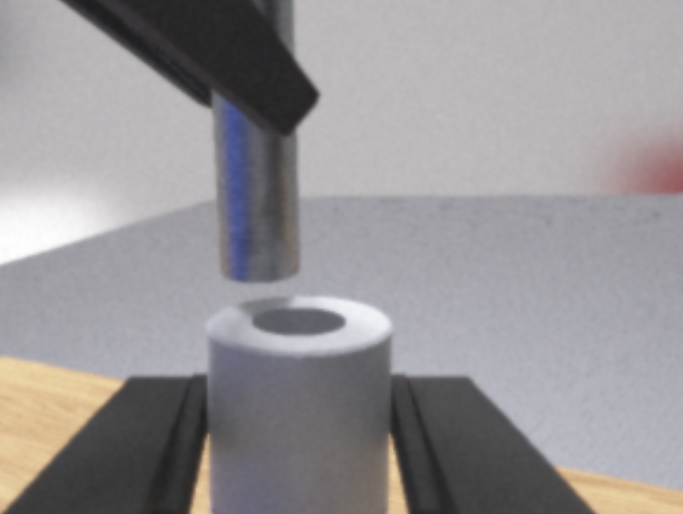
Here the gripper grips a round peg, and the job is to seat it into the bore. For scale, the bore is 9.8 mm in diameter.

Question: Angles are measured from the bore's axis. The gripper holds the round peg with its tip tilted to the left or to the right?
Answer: The tip is tilted to the right.

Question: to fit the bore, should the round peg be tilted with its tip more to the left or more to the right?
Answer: left

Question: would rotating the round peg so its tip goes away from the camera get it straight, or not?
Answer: no

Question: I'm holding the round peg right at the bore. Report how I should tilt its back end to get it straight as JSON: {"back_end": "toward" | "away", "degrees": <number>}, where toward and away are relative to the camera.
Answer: {"back_end": "away", "degrees": 4.4}

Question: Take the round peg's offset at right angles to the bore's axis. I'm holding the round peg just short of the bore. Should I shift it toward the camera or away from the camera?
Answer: I should shift it toward the camera.

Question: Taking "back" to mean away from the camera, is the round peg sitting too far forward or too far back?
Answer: too far back

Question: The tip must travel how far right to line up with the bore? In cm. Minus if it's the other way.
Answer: +0.41

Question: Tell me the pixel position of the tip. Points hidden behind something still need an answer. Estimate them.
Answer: (260, 269)

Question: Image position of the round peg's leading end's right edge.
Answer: (300, 268)

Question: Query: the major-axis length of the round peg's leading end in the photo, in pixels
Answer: 80

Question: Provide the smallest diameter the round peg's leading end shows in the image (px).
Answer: 26

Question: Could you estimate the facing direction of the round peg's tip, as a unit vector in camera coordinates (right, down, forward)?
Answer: [0.02, 0.97, 0.24]

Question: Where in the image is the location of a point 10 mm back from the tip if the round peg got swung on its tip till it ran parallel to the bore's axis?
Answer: (259, 182)

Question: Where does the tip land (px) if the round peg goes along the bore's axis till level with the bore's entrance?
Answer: (260, 294)

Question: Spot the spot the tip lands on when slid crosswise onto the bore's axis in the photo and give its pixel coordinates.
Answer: (299, 293)
